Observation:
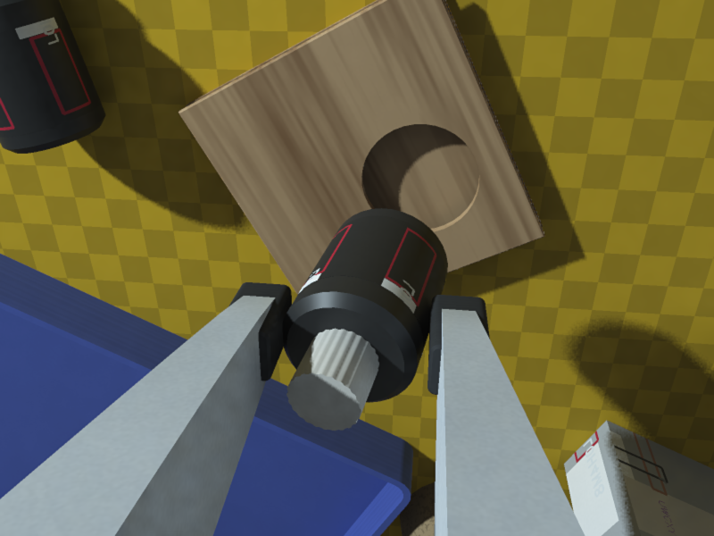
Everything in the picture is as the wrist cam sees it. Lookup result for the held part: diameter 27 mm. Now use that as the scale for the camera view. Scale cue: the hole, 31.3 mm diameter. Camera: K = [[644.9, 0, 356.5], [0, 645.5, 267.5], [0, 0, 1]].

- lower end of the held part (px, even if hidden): x=391, y=256
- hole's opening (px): x=419, y=181
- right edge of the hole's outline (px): x=478, y=187
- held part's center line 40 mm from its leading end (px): x=336, y=373
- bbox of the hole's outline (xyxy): [362, 124, 479, 233]
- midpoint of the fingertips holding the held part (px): x=360, y=311
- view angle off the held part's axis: 36°
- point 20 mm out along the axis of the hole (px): x=417, y=214
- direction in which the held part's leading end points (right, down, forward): [0.29, -0.55, 0.79]
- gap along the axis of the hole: 31.4 mm
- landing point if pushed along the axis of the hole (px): x=399, y=198
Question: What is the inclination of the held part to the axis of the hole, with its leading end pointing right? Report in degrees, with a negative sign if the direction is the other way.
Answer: 10
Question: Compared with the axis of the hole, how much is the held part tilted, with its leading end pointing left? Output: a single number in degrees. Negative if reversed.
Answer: -10
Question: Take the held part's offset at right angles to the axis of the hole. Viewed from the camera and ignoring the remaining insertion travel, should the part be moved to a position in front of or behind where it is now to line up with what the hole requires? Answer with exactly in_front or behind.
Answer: in_front
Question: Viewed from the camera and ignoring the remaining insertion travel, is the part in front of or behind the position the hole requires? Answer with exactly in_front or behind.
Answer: behind
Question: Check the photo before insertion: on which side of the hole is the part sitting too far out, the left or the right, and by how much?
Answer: The left, 4.8 mm
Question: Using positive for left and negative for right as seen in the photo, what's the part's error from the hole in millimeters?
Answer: +4.8 mm
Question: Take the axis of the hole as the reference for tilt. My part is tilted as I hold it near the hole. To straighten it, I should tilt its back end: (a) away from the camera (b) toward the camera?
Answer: b
